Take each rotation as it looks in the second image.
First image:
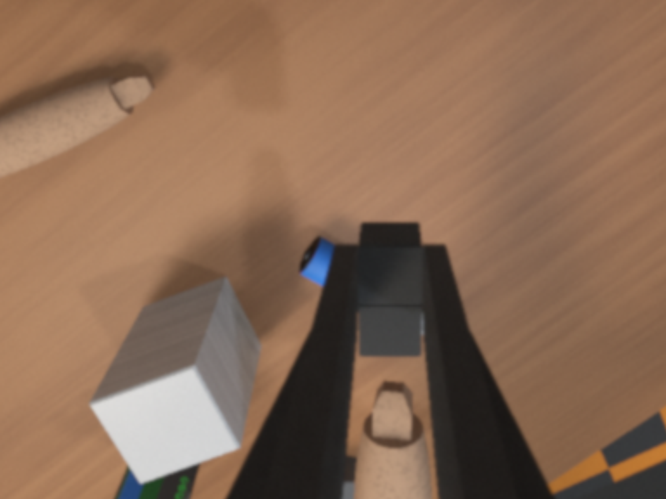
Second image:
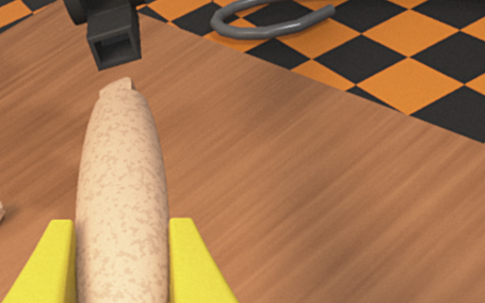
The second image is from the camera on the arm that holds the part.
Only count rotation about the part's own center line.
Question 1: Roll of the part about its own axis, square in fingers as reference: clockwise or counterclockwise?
counterclockwise
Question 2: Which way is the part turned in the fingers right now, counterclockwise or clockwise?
counterclockwise
